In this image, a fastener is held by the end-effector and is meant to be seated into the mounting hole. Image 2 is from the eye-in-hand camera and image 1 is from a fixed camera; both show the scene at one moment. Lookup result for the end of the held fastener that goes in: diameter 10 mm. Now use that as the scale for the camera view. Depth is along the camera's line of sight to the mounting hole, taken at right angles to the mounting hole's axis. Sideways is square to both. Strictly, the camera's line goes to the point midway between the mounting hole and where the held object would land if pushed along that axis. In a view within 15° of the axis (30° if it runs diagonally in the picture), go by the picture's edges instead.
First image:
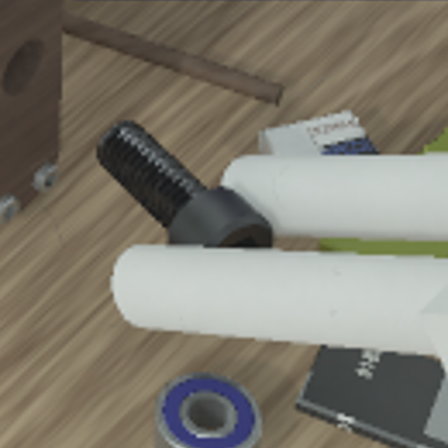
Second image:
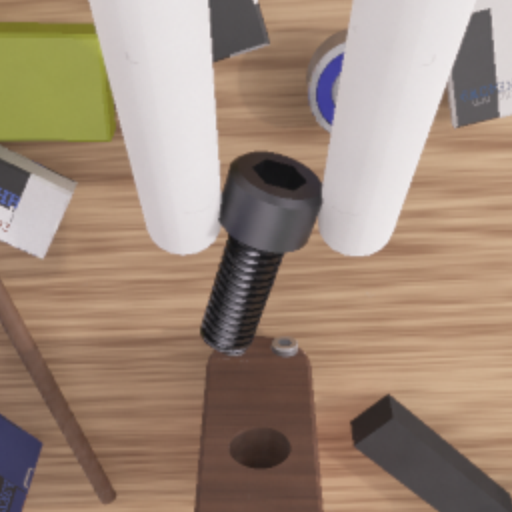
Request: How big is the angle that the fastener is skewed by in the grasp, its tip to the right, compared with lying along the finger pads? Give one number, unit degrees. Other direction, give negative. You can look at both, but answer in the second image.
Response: -15

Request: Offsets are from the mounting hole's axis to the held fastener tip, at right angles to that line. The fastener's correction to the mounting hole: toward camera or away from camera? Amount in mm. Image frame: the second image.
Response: Toward camera, 11.5 mm.

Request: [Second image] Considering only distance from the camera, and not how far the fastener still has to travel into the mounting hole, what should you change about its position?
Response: Move it closer to the camera

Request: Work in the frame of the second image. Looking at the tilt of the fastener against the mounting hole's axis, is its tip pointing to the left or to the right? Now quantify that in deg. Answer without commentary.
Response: Left, 15°

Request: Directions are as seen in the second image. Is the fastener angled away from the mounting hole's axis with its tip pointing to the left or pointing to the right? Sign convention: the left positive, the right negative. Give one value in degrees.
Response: 15
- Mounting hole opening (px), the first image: [24, 67]
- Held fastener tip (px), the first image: [118, 143]
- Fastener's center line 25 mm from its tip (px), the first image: [206, 228]
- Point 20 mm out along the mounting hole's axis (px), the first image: [113, 124]
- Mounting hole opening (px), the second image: [259, 447]
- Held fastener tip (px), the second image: [225, 336]
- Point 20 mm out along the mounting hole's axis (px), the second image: [261, 357]
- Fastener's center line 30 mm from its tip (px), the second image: [273, 194]
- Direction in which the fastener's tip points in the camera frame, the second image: [-0.26, 0.71, 0.65]
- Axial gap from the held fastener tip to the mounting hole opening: 16.3 mm
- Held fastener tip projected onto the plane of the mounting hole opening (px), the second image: [226, 406]
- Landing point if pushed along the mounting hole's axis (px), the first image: [47, 97]

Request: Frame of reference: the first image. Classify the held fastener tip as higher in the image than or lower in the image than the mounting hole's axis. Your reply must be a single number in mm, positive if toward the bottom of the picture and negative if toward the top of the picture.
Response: 2.1

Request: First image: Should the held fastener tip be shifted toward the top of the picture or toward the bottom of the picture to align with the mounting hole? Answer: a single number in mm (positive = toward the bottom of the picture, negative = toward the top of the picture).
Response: -2.1
